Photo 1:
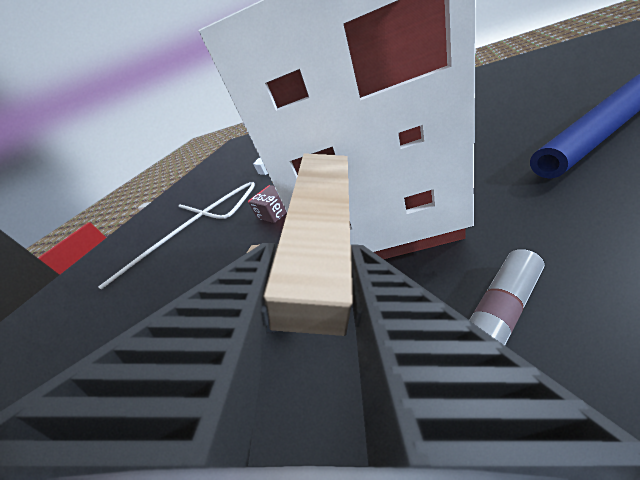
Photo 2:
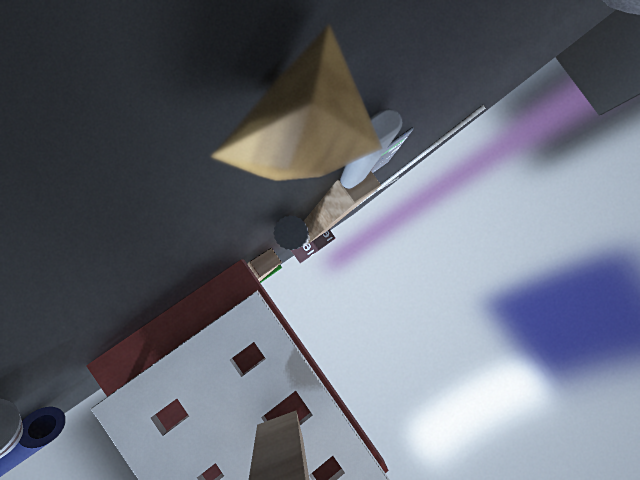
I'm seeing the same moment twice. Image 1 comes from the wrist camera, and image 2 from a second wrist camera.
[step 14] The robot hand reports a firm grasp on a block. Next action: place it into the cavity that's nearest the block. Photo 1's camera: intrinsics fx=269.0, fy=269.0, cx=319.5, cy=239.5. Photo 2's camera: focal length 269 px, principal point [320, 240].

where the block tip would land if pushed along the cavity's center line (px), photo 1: [324, 163]
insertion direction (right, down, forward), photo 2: [-0.09, 0.09, 0.99]
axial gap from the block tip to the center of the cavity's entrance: 5.8 mm
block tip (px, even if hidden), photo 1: [325, 168]

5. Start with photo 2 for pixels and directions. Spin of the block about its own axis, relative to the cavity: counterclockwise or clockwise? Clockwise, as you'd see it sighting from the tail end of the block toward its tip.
clockwise

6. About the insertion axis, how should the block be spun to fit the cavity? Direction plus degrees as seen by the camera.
CCW 20.7°
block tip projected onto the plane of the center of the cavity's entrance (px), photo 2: [280, 424]

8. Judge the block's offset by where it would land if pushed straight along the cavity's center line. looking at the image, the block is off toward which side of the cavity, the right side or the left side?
the left side

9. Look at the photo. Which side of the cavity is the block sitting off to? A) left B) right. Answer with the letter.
A
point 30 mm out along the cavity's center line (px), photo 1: [316, 198]
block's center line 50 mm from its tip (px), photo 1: [317, 235]

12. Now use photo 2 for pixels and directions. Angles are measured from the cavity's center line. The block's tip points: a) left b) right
a

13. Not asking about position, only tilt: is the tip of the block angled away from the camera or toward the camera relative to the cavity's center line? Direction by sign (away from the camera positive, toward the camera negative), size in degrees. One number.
4.3

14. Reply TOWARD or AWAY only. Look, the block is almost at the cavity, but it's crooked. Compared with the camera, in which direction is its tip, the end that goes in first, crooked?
AWAY
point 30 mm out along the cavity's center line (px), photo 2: [284, 457]
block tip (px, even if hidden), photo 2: [280, 431]

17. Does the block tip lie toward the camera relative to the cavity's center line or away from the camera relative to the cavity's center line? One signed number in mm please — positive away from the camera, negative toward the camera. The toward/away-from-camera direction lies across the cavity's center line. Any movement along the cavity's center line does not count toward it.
4.0

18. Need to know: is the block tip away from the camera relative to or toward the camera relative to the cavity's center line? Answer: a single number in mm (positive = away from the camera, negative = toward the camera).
4.0
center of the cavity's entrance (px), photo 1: [316, 168]
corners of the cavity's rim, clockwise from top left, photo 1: [289, 161], [332, 146], [342, 176], [301, 189]
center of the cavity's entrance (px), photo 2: [287, 416]
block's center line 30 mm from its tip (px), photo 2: [280, 471]

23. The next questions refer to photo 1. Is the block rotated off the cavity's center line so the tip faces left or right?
right

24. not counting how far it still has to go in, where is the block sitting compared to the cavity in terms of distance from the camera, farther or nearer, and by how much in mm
nearer, 2.5 mm
